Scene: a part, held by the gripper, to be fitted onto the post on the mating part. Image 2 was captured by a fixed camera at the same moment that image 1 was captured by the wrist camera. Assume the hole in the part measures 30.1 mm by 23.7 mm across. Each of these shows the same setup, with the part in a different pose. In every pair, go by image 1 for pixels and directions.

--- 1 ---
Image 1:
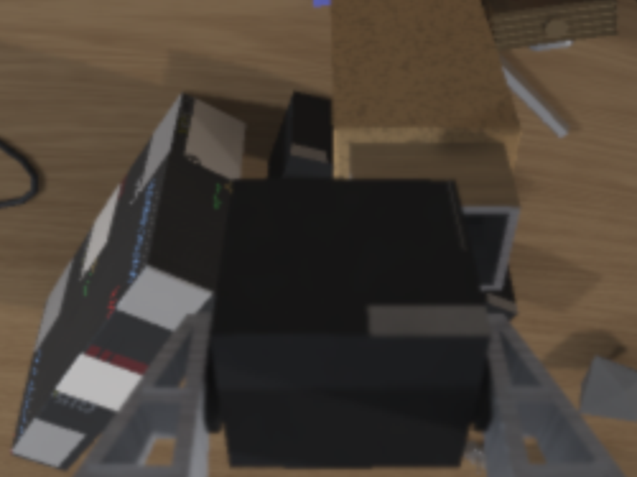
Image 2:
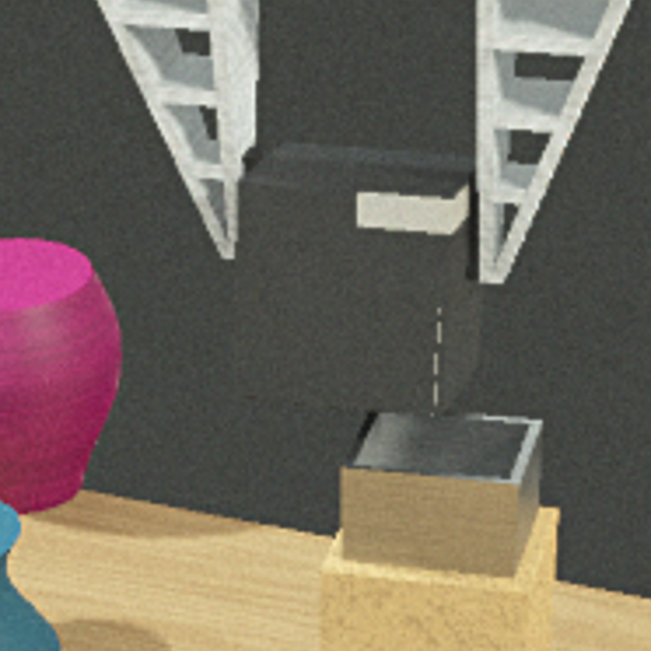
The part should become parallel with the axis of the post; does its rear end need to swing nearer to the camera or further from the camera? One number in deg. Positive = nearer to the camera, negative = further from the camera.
-9
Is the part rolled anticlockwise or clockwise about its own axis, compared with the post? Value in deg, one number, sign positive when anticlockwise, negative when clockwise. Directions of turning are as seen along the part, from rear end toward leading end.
-2
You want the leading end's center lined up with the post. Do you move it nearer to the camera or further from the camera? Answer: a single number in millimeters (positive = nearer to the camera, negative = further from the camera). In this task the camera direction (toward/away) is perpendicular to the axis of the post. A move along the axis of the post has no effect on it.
-8.9
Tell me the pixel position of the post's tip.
(432, 251)
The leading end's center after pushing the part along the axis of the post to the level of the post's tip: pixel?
(342, 222)
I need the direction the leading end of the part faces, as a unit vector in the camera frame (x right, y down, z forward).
[0.00, -0.73, 0.68]

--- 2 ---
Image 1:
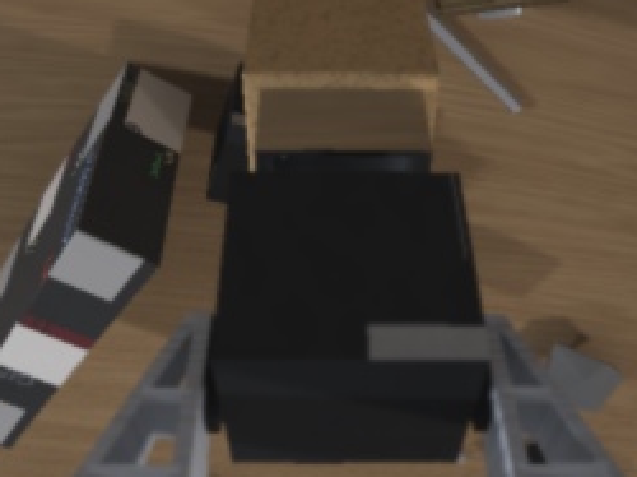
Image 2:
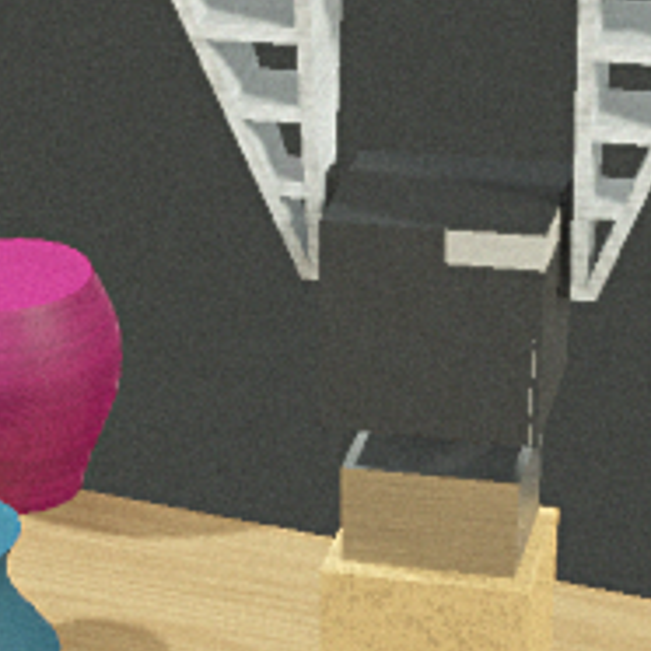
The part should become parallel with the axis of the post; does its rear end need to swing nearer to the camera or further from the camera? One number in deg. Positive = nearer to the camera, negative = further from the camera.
0
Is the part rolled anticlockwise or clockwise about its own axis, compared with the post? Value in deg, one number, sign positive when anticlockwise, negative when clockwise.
0
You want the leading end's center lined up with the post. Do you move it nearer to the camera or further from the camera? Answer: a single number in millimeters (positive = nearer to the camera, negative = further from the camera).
0.0
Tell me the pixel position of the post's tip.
(342, 199)
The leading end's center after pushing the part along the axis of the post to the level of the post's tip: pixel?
(342, 199)
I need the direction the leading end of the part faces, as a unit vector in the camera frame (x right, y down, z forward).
[0.00, -0.83, 0.56]

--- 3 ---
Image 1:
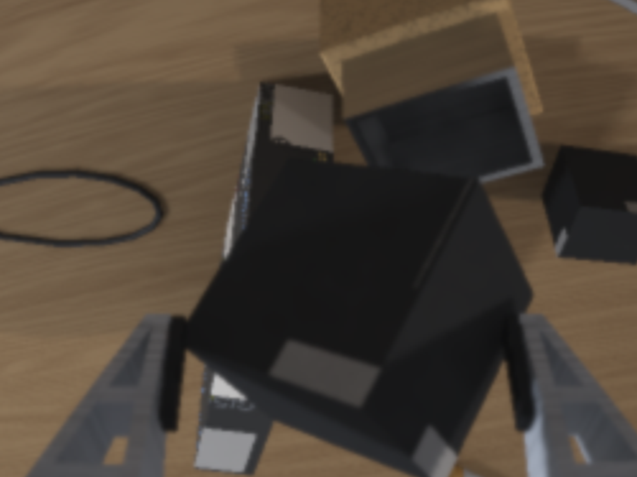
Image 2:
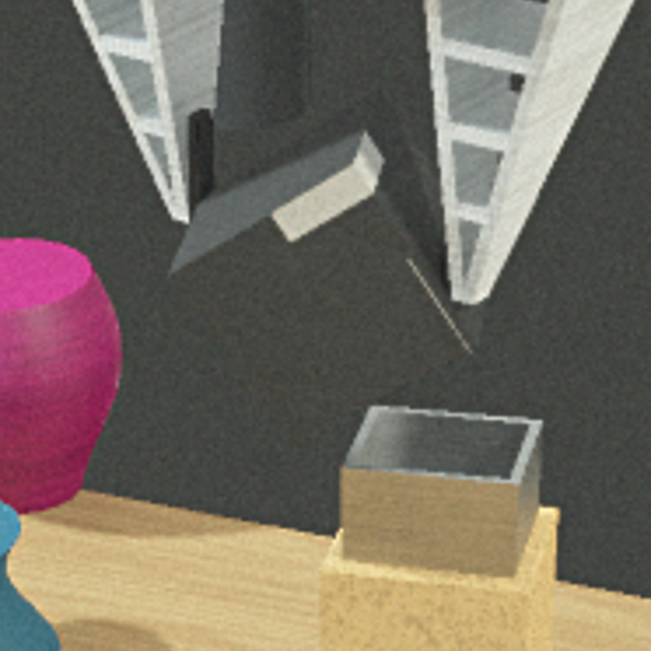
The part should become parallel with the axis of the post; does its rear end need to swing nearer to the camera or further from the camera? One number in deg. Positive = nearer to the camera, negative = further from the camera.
12
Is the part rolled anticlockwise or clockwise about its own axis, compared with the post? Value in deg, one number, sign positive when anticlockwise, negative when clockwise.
4
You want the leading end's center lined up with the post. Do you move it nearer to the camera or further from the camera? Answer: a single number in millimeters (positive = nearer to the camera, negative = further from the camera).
2.8
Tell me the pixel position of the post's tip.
(448, 142)
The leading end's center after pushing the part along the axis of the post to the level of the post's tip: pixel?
(406, 160)
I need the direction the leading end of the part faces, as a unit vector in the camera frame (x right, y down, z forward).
[0.47, -0.85, 0.24]

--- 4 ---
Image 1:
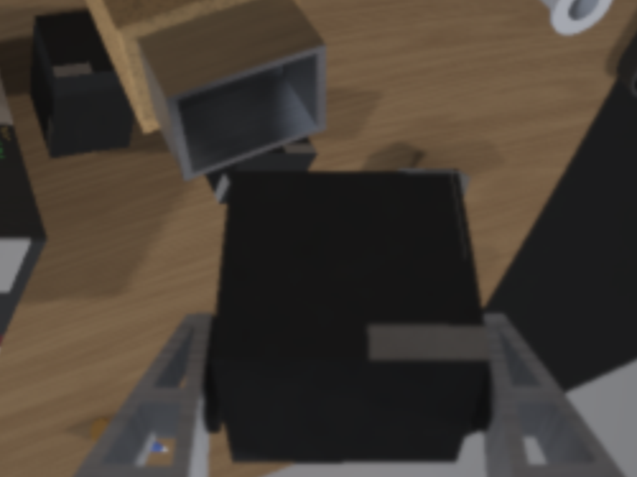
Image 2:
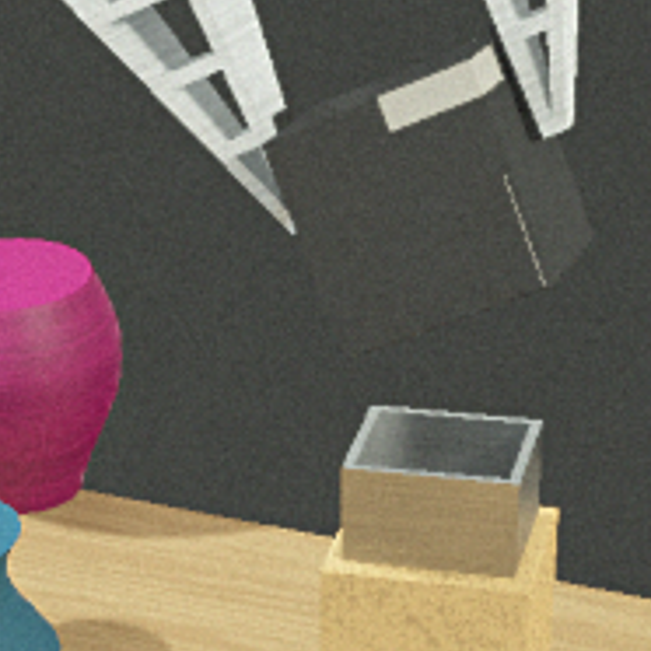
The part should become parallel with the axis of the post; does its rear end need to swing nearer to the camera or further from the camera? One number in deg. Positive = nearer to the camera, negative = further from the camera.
-17
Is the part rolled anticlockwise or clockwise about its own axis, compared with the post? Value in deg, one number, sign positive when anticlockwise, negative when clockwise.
-2
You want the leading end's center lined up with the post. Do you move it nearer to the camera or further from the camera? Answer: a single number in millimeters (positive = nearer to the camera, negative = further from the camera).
5.2
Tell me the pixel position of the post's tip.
(252, 114)
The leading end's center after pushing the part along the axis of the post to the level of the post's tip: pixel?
(276, 121)
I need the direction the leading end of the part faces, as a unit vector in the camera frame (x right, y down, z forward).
[0.00, -0.83, 0.56]
